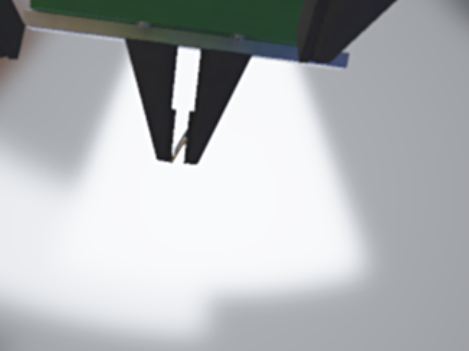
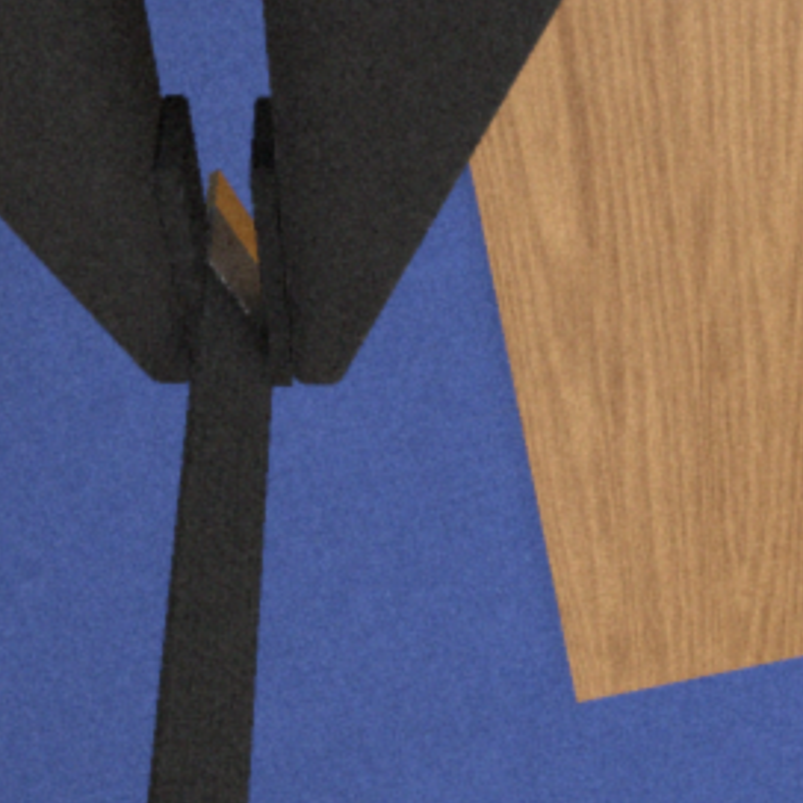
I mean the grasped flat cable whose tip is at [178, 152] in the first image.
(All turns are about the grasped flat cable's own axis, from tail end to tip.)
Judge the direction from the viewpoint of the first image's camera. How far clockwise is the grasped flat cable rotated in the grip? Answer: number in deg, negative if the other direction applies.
+24.7
